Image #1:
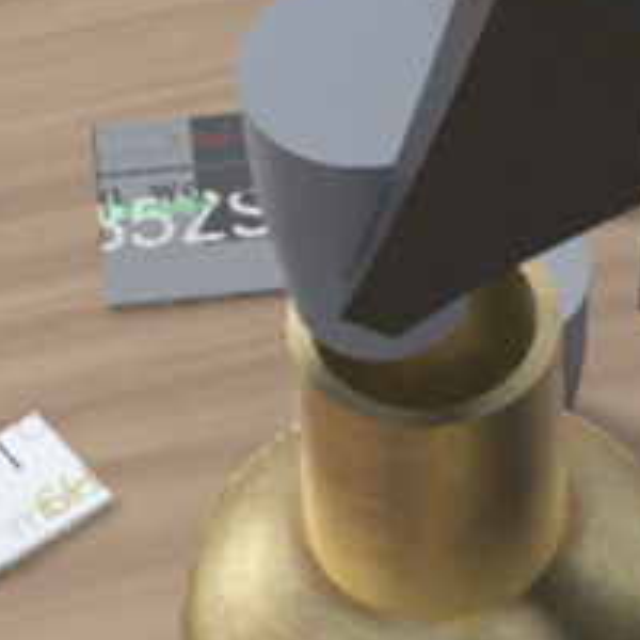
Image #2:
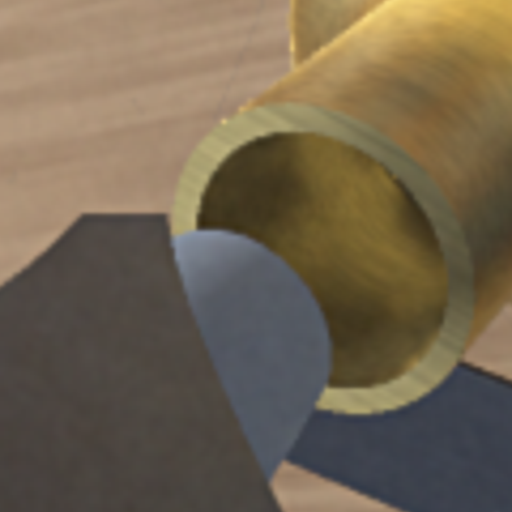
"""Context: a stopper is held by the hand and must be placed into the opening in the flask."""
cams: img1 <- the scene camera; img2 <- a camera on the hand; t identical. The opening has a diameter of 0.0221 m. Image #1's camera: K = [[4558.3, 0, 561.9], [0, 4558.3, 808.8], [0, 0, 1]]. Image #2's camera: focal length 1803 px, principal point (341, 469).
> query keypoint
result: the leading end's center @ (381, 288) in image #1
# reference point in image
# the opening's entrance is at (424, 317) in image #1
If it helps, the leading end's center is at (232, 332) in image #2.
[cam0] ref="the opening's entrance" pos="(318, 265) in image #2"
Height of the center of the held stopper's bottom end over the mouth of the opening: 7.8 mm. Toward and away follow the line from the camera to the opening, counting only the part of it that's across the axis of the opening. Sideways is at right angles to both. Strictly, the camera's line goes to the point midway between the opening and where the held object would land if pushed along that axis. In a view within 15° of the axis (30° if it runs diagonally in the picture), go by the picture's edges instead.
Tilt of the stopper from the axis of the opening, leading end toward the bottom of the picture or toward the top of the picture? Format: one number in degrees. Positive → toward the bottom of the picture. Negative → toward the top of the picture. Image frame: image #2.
0
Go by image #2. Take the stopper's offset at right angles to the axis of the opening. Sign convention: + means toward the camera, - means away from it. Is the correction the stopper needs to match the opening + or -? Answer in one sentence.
The correction is +.
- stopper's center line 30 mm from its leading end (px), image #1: (365, 76)
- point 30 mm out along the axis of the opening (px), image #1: (412, 113)
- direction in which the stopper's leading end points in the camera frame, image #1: [0.01, 0.53, 0.85]
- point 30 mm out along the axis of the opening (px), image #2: (113, 455)
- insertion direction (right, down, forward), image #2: [0.44, -0.50, 0.74]
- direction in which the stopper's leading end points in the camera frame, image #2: [0.44, -0.50, 0.74]
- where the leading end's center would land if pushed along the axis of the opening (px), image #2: (279, 288)
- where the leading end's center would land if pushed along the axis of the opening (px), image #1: (384, 339)
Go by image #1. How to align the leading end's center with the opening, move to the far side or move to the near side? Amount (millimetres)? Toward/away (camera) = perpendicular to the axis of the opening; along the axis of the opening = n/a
far side, 2.3 mm
